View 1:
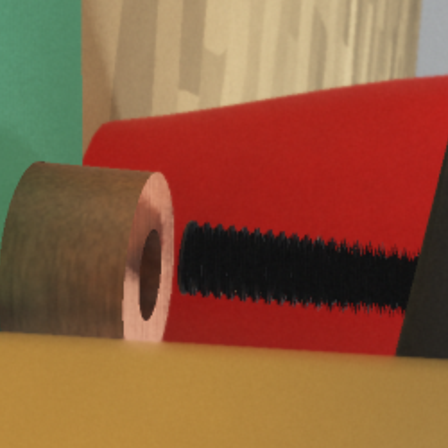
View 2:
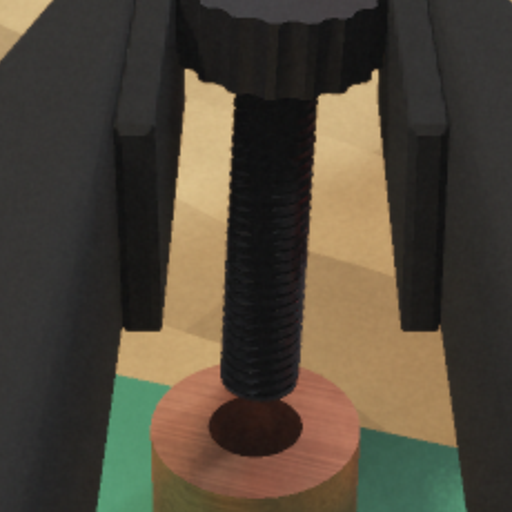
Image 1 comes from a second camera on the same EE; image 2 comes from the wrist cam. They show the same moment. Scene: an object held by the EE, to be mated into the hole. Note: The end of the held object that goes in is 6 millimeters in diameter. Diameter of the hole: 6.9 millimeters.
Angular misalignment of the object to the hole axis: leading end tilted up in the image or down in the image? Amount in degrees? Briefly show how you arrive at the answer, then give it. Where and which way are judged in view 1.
Leading end at (185, 257)
10 mm back along its center line: (315, 272)
If it were straight, that would be at (315, 268)
The difference has a component of 3.6 px down in the image
At about 12.95 px/mm, that's 3.6 / 12.95 = 0.3 mm
Its back end leans asin(0.3 / 10) = 2° that way, so its leading end points up in the image
Answer: Up, 2°
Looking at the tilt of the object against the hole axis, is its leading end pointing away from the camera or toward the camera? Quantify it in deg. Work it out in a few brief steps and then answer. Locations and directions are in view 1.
If it were straight, the object would be seen about 78° from end-on
It's seen about 80° from end-on
Its back end leans 80 - 78 = 2° away from the camera, so its leading end points toward the camera
Answer: Toward, 2°
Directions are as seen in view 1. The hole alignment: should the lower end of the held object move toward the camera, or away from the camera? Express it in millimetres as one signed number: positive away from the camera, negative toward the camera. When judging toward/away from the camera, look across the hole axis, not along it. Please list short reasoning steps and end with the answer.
View 1: leading end at (185, 257), hole at (150, 274)
View 2: leading end at (259, 379), hole at (255, 425)
Let g be the gap along the axis, d the offset away from view 1's camera, and s the offset downward in view 1
s ≈ -1.6 mm
In view 1 it looks 2.4 mm out along the axis: 0.97 g + 0.22 d = 2.4
In view 2 it looks 0.2 mm across the axis (right is positive): 0.59 d + 0.81 s = 0.2
Solving: g = 1.9 mm, d = 2.5 mm
Answer: -2.5
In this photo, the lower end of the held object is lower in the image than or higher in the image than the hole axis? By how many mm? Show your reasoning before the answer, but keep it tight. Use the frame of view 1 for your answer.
Leading end at (185, 257), hole at (150, 274)
Gap along the axis ≈ 1.9 mm
Pushed straight in, it lands at (159, 255)
Its miss has a component of 20.6 px up in the image
Scale that way ≈ 13.17 px/mm
Offset = 20.6 / 13.17 = 1.6 mm
Answer: Higher, 1.6 mm
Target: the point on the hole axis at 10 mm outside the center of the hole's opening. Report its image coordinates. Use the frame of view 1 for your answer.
(283, 286)
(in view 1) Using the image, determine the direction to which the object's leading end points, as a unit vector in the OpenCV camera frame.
[-0.99, -0.11, -0.07]
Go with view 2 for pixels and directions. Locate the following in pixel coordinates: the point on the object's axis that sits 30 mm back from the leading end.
(280, 20)
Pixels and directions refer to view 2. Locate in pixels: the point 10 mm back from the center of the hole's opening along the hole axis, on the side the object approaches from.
(256, 315)
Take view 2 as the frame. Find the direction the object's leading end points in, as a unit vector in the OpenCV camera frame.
[-0.05, 0.89, 0.45]
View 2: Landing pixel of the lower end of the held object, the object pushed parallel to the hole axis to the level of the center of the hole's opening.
(259, 399)
